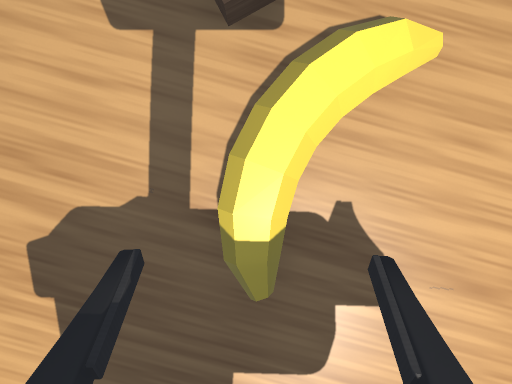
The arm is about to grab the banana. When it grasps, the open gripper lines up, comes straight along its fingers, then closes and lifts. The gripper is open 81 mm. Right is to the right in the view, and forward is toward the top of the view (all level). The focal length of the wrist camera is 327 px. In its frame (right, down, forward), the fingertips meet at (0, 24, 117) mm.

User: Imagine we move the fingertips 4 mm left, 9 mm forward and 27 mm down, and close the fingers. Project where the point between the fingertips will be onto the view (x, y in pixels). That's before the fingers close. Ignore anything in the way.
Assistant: (247, 223)

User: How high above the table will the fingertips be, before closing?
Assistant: 10 mm

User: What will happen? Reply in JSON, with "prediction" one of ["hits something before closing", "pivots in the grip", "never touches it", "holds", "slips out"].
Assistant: {"prediction": "holds"}

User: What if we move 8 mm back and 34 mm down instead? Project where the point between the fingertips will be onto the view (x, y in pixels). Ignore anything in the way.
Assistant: (256, 257)

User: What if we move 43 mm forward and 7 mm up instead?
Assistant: (255, 136)

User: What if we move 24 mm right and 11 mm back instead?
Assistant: (321, 288)
